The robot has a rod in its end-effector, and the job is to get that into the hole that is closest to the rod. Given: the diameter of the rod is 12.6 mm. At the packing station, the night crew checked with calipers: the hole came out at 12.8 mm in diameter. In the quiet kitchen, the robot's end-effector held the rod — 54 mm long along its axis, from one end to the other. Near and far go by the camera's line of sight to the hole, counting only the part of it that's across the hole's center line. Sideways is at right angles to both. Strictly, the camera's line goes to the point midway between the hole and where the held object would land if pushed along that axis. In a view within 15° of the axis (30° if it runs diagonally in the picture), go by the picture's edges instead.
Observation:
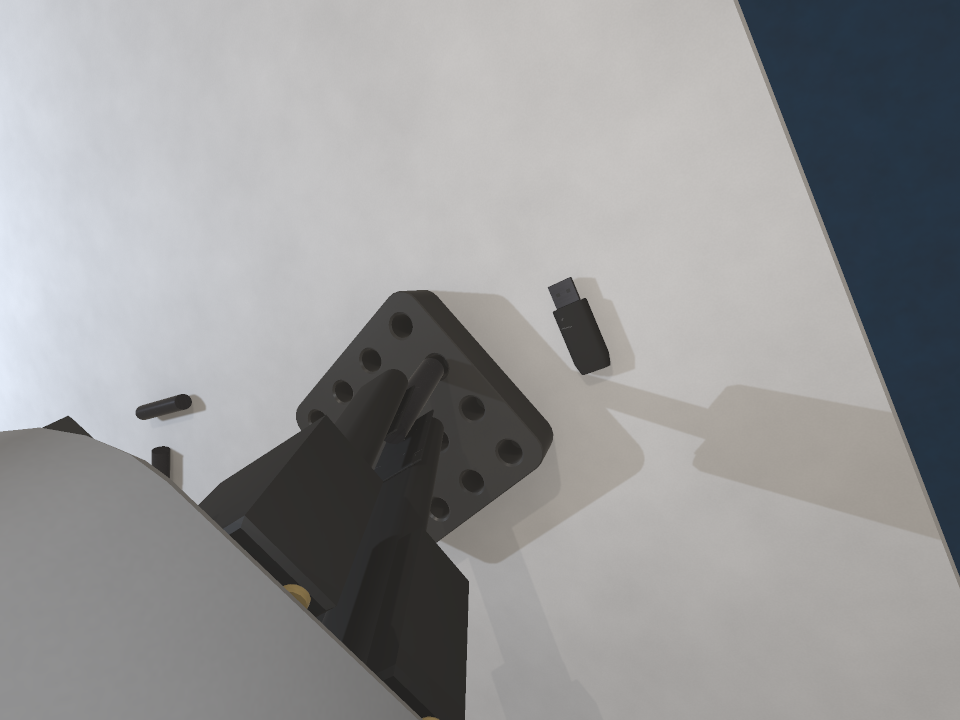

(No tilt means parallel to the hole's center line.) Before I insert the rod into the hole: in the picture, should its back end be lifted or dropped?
Lifted
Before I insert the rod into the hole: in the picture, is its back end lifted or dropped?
Dropped
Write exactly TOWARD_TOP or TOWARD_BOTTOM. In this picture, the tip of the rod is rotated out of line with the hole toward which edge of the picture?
TOWARD_TOP
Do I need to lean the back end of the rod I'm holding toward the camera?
No.
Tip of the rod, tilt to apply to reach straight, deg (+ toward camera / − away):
2°
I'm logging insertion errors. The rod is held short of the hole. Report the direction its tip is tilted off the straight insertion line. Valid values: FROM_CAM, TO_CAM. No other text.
FROM_CAM
